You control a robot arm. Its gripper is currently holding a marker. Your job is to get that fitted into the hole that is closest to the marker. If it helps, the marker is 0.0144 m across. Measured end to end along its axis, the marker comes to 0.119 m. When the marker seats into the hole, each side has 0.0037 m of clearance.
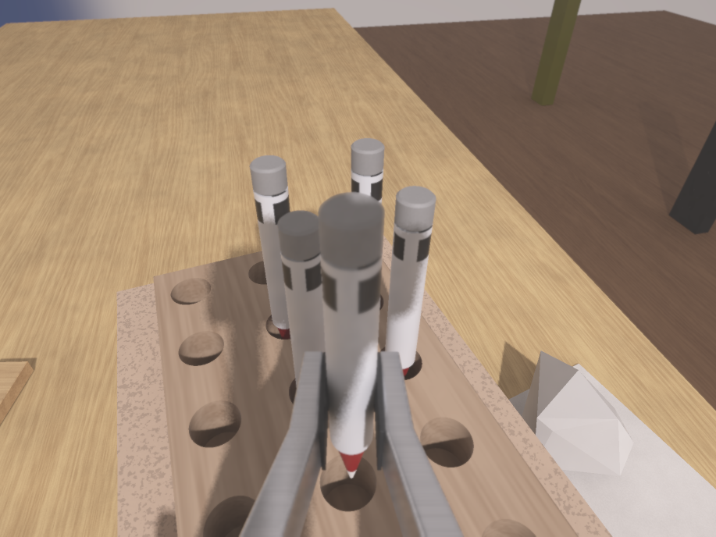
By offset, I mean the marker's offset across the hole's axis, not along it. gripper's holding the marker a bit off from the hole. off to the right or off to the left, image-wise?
to the right

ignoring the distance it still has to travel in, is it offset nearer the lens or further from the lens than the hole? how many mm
nearer the lens, 1.6 mm

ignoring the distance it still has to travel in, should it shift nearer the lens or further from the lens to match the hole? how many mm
further from the lens, 1.6 mm
